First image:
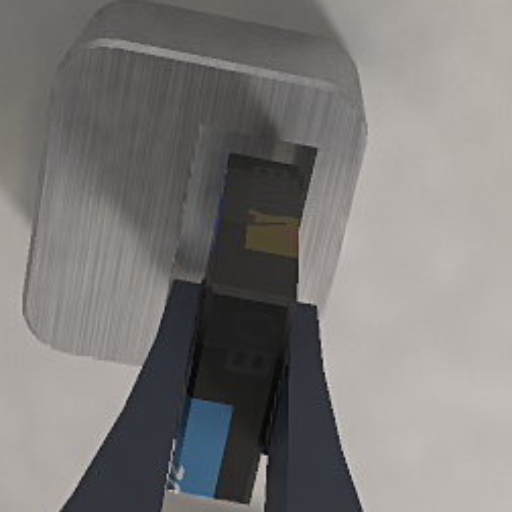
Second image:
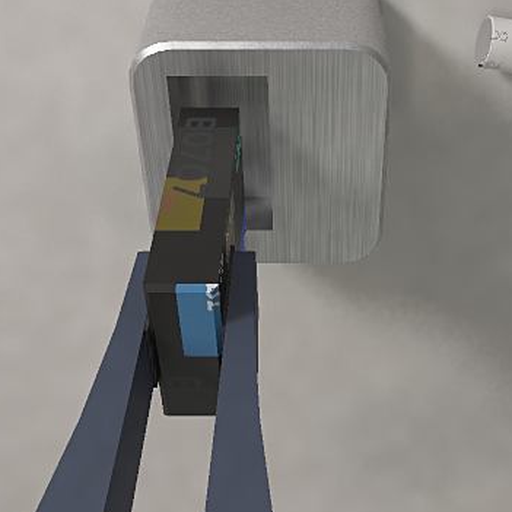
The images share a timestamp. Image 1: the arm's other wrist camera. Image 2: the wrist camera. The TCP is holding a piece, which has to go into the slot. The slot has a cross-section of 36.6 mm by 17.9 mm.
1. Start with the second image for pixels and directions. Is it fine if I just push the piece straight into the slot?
Yes. It's lined up and straight, so guide it straight in.
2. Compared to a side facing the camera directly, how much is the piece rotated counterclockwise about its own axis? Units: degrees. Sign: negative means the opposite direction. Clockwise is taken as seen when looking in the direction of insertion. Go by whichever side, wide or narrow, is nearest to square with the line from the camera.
10
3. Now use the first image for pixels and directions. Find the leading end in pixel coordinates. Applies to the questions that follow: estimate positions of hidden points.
x=245, y=244
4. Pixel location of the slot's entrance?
x=236, y=245
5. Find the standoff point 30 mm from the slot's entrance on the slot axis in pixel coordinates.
x=224, y=341
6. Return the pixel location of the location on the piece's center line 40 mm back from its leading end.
x=231, y=381
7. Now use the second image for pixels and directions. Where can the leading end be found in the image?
x=216, y=168
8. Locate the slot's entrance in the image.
x=223, y=158
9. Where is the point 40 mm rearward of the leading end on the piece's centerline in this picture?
x=191, y=334
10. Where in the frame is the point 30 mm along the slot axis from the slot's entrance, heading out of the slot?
x=207, y=273
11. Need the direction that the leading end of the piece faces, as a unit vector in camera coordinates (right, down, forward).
[0.00, -0.58, 0.81]
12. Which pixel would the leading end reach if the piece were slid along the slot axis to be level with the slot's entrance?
x=216, y=163
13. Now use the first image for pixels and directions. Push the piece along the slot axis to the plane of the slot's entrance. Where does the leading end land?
x=246, y=240
